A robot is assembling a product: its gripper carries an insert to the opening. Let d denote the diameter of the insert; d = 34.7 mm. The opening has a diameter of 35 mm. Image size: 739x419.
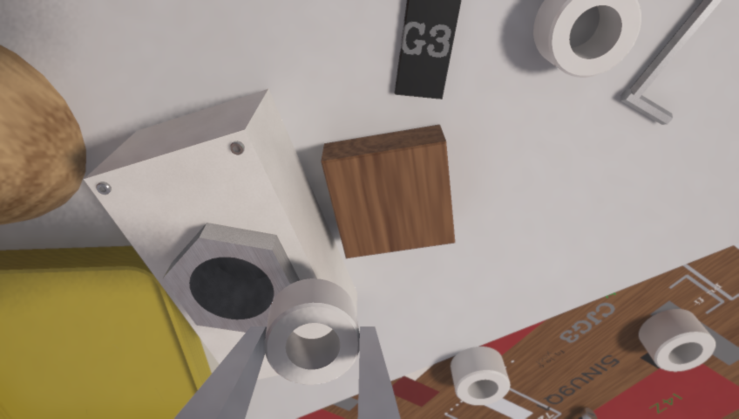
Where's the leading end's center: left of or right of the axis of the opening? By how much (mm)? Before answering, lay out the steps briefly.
Leading end at (312, 317), opening at (232, 289)
Gap along the axis ≈ 12.4 mm
Pushed straight in, it lands at (315, 295)
Its miss has a component of 82.6 px right
Scale that way ≈ 2.41 px/mm
Offset = 82.6 / 2.41 = 34.3 mm
=> 34.3 mm right

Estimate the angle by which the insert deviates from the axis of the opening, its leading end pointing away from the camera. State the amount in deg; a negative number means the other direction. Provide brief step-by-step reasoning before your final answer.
If it were straight, the insert would be seen about 46° from end-on
It's seen about 32° from end-on
Its rear end leans 46 - 32 = 14° toward the camera, so its leading end points away from the camera
=> 14

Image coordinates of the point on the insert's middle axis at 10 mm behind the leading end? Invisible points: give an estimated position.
(312, 331)

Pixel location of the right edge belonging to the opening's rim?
(273, 298)

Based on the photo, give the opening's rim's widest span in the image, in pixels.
86

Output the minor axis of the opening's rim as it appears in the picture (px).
61

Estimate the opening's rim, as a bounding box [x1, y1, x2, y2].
[189, 257, 273, 319]

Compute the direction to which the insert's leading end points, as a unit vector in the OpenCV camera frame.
[-0.13, -0.31, 0.94]
